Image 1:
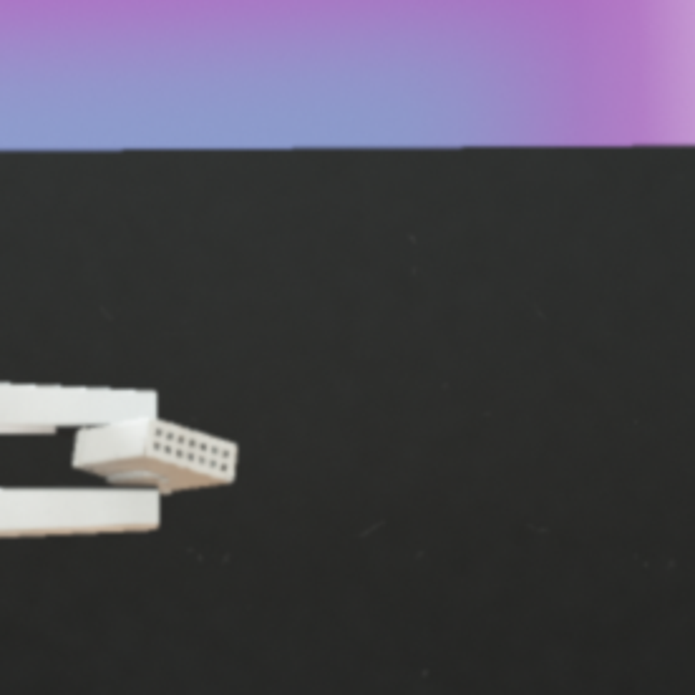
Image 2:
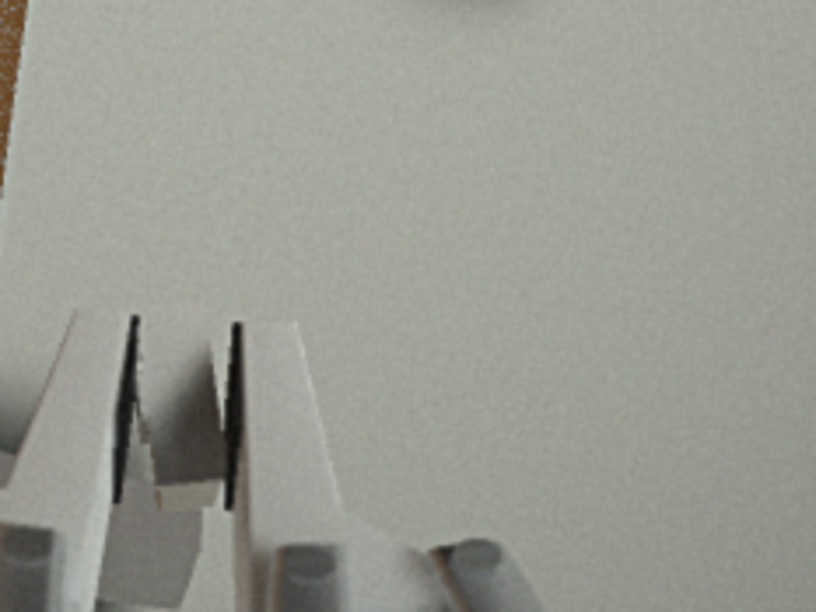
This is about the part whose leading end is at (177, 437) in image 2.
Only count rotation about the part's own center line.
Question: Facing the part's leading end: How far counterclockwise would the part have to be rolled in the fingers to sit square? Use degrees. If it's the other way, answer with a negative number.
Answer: 11
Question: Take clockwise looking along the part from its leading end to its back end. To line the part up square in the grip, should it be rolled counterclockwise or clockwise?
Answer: Counterclockwise
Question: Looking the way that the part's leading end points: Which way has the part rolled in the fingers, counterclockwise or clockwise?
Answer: Counterclockwise
